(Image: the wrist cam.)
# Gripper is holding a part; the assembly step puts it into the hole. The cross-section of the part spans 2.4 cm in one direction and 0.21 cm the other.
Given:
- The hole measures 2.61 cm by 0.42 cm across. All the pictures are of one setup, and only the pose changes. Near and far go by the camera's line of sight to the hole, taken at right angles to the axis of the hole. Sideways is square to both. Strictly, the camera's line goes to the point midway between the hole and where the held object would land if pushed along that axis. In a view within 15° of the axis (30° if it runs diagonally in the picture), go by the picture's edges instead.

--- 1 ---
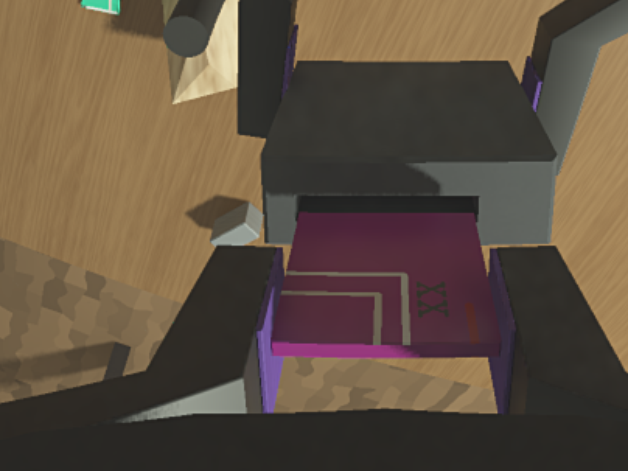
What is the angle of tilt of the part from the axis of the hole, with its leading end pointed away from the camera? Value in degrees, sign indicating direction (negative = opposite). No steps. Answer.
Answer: 0

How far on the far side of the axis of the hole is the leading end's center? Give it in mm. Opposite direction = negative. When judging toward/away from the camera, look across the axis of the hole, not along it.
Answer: 0.0

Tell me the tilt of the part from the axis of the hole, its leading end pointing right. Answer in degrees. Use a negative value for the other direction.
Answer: 0

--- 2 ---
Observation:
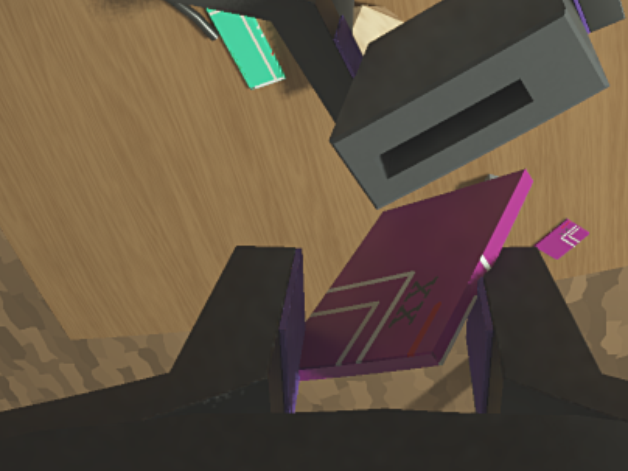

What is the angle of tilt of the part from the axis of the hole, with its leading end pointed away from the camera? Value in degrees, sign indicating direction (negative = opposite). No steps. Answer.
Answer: -13

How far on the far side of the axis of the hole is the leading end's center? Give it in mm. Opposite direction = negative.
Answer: 1.9

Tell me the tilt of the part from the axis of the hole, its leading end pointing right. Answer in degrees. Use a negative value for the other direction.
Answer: 18

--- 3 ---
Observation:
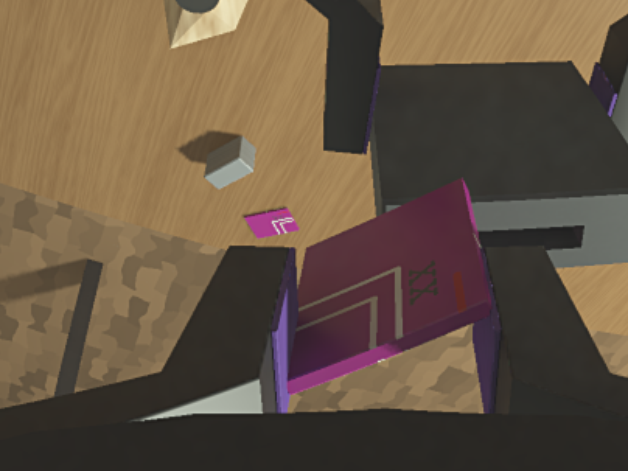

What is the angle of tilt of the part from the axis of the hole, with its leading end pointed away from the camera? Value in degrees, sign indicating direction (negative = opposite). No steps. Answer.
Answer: 8

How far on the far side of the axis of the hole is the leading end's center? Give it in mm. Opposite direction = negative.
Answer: -11.8

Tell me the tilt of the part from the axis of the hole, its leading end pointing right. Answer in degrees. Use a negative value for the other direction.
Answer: 2

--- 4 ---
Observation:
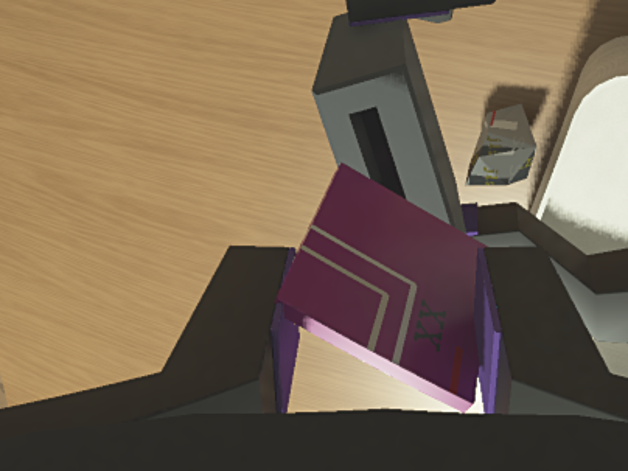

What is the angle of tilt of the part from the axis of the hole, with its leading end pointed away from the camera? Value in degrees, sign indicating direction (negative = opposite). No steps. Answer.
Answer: -4

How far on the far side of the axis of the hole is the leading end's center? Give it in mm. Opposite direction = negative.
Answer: -0.9

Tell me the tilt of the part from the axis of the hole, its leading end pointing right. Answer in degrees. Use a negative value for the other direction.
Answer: 9

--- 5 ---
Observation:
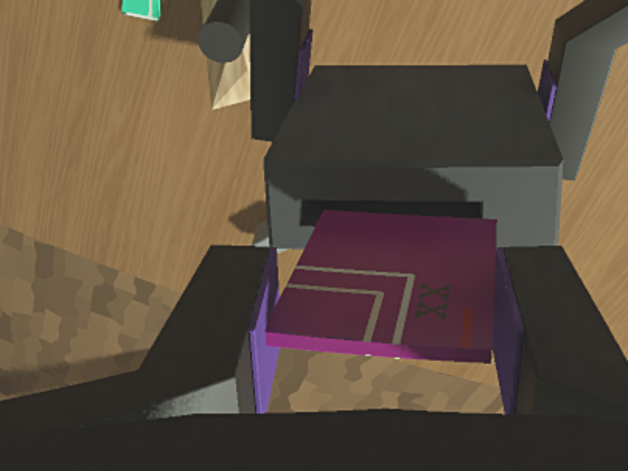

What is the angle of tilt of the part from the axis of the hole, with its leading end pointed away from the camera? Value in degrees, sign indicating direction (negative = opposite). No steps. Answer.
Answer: 0

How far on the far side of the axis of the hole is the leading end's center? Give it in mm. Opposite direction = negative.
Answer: -0.3

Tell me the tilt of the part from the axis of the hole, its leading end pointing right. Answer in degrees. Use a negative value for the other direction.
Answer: 4

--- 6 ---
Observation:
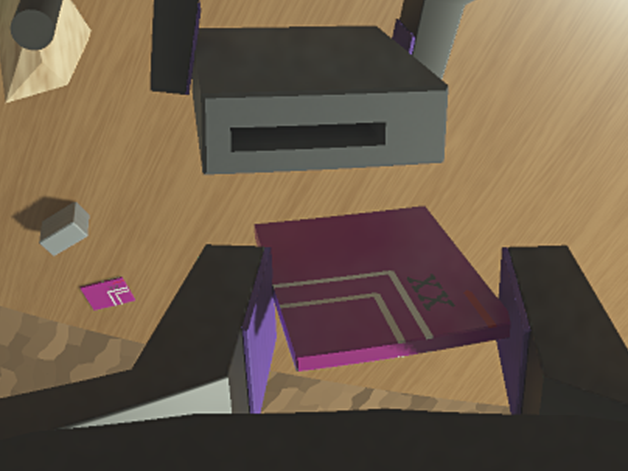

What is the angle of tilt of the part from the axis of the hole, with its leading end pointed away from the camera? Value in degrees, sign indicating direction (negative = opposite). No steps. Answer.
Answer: -1

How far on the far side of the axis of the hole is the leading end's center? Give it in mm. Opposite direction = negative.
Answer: 2.7

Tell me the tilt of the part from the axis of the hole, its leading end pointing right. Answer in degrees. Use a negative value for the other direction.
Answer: -1

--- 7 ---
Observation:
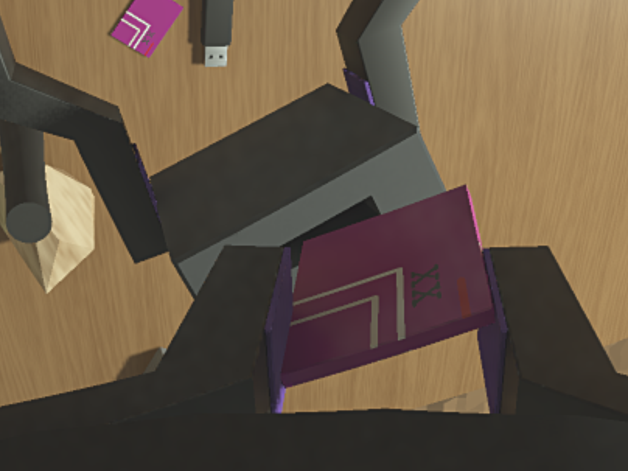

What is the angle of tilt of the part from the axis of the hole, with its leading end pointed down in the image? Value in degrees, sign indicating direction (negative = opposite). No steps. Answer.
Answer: -9

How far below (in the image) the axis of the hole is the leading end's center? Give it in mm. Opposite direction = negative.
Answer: -6.8

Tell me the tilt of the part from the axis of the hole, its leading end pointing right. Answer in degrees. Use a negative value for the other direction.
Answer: 19

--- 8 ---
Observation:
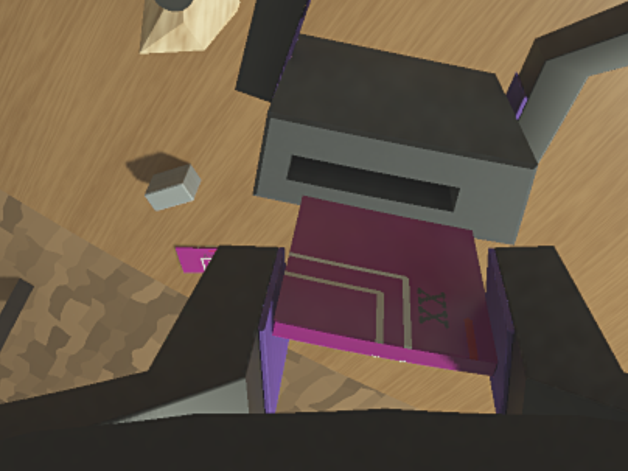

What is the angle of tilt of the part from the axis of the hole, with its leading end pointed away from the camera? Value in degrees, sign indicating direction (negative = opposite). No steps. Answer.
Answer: 0

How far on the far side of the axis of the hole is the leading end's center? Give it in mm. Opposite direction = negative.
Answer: 0.1

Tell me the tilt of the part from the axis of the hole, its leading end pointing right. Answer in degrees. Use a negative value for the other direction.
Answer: 0
